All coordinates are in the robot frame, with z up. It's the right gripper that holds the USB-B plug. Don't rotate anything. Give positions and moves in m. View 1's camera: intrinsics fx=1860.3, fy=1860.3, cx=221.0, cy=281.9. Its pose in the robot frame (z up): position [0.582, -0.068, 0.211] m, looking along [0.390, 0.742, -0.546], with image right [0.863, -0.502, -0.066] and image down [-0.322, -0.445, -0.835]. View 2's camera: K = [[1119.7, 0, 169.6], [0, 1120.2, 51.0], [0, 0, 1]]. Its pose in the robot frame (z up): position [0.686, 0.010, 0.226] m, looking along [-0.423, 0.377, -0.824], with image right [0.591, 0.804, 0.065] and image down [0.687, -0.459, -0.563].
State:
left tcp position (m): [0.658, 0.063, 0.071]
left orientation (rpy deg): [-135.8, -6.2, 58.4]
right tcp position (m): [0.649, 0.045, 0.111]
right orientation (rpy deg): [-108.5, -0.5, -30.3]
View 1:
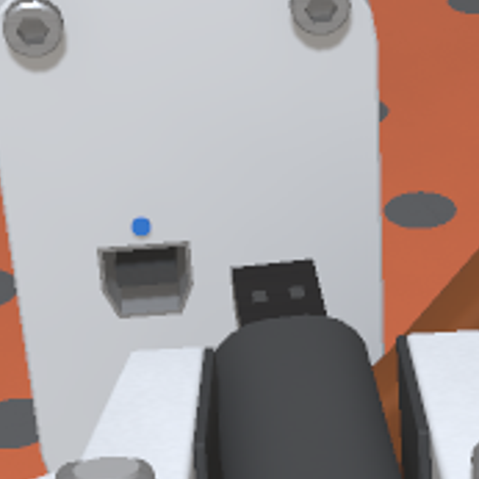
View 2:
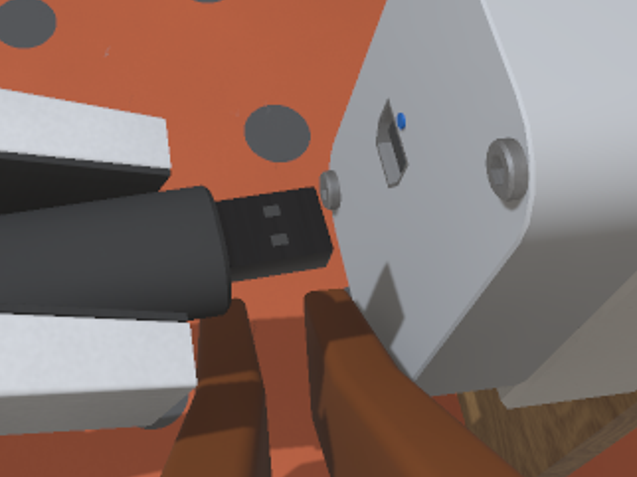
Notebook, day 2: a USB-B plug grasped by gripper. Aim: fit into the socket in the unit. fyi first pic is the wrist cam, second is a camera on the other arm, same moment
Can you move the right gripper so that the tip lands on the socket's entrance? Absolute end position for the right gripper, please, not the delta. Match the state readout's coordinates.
[0.644, 0.063, 0.105]
